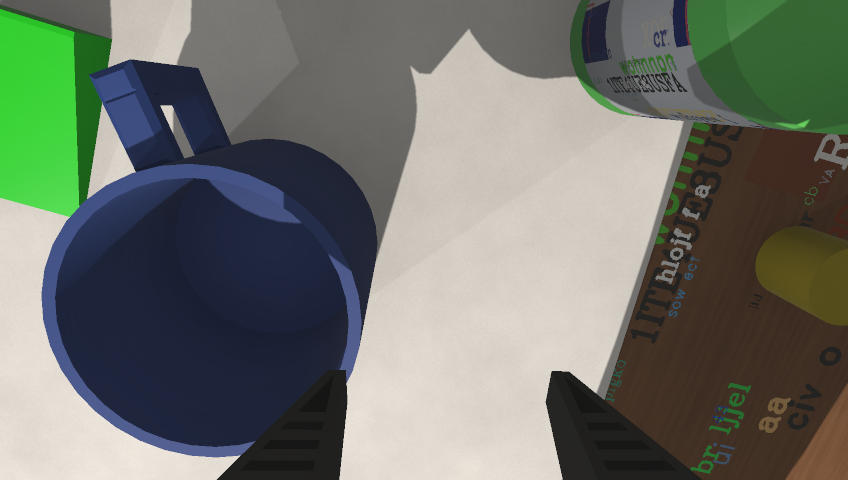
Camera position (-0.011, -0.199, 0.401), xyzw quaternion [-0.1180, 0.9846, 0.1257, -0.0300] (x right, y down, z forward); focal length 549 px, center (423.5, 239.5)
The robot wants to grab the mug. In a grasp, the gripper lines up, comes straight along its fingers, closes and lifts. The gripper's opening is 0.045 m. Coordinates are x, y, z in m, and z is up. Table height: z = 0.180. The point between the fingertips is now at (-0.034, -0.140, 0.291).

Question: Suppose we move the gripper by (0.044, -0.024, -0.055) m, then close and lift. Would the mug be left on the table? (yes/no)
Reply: no

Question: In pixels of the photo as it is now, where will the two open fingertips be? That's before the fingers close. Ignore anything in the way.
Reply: (237, 191) and (387, 194)

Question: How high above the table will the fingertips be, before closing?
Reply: 0.057 m
